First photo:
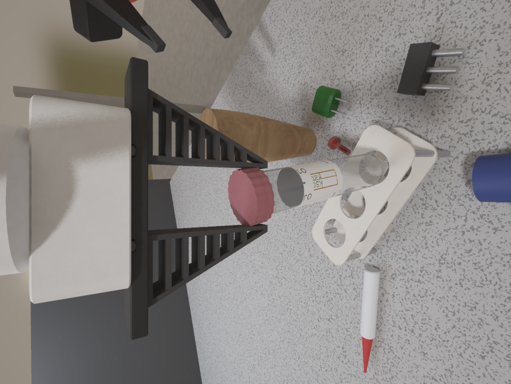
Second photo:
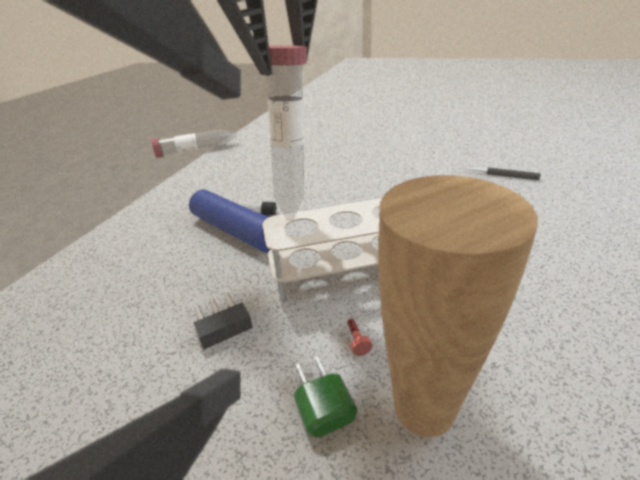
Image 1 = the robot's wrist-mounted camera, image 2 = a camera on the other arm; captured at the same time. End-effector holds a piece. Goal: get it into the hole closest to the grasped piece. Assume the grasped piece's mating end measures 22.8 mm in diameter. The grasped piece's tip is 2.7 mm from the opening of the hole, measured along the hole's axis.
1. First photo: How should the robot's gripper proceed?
Swing the piece's rear end 7 deg up in the image, pivoting on its tip. Move the piece 11 mm farther from the camera. Then guide it straight in.
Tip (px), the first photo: [384, 166]
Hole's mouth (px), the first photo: [373, 167]
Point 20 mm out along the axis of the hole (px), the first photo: [355, 168]
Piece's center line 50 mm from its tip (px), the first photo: [338, 176]
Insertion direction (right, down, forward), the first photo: [0.85, -0.06, 0.52]
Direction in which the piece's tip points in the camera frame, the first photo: [0.83, -0.18, 0.52]
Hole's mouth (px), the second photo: [301, 227]
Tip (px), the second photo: [290, 219]
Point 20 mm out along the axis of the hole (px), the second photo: [298, 204]
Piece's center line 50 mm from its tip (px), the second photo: [287, 156]
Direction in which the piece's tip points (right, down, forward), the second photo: [-0.01, 0.88, 0.48]
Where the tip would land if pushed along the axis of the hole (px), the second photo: [290, 222]
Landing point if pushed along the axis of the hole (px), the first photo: [387, 166]
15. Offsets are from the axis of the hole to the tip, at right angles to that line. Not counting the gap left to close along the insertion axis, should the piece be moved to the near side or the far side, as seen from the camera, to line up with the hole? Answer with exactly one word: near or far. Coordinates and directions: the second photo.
near
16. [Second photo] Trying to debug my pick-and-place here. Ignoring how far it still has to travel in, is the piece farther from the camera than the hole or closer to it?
Farther
